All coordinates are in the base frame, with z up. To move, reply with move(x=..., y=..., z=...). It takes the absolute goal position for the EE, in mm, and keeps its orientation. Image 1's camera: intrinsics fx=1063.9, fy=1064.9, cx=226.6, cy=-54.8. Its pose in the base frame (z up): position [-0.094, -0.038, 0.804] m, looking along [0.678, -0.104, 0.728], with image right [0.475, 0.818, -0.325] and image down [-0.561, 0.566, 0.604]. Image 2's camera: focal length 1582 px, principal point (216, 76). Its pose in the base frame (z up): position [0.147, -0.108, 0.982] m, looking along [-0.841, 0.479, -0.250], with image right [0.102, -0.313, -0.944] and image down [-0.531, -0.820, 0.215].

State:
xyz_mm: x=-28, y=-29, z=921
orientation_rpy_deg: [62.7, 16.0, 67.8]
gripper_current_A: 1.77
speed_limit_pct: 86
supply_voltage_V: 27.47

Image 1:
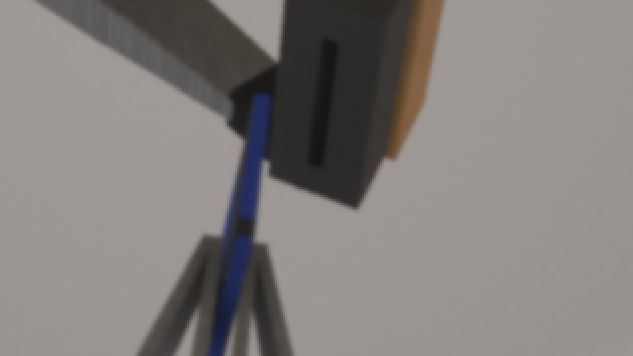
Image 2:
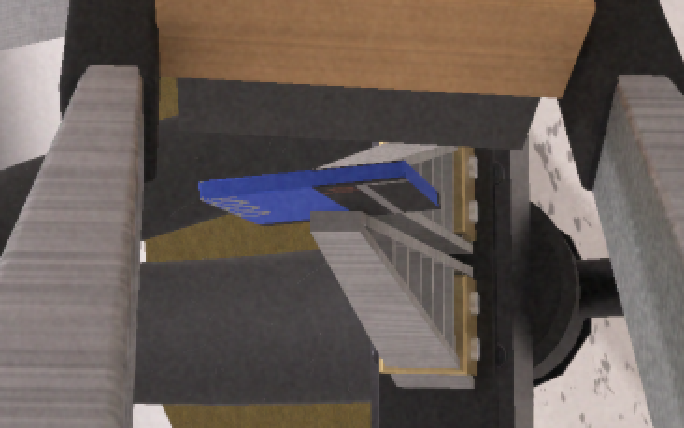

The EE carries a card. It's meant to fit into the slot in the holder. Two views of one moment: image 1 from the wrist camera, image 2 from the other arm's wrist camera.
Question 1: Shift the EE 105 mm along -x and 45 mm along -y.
move(x=-133, y=-74, z=921)
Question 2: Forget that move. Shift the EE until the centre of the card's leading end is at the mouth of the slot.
move(x=-16, y=-25, z=915)
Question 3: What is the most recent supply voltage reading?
27.47 V
